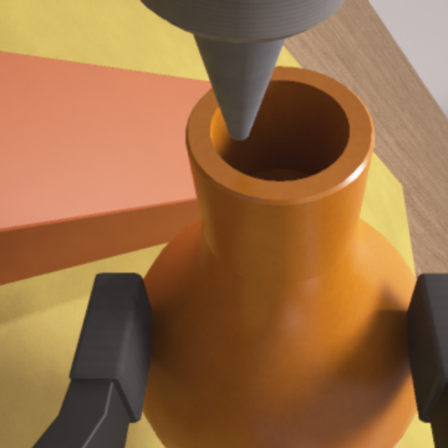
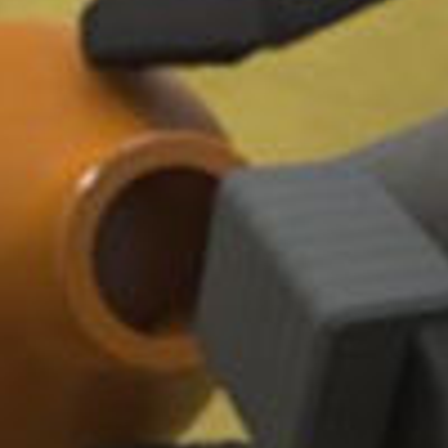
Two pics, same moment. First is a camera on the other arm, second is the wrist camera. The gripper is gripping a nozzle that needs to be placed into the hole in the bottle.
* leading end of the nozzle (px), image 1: (238, 133)
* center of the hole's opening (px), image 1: (280, 127)
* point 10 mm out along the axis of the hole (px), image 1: (280, 51)
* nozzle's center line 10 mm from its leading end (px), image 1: (239, 46)
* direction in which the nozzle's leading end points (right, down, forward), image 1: [-0.07, 0.52, 0.85]
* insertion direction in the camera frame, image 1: [-0.01, 0.49, 0.87]
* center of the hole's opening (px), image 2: (175, 252)
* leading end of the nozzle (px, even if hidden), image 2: (241, 297)
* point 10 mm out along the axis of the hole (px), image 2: (216, 249)
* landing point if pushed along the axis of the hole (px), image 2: (225, 297)
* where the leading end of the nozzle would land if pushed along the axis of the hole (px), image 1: (241, 158)

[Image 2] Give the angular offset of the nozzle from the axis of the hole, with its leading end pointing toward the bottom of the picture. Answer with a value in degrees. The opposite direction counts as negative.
4

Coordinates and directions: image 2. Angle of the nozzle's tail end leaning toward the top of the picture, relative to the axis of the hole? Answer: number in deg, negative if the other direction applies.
4

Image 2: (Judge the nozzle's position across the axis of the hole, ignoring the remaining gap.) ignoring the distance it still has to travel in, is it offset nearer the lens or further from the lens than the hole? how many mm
further from the lens, 4.8 mm

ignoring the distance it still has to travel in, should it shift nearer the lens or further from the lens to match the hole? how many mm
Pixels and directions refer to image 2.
nearer the lens, 4.8 mm

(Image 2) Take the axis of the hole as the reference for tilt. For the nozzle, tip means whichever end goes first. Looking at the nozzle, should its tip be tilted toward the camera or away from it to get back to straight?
toward

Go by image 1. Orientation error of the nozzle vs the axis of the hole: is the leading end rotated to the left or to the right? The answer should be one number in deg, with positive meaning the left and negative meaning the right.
4

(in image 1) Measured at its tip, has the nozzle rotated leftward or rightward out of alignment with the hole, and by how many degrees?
Leftward, 4°
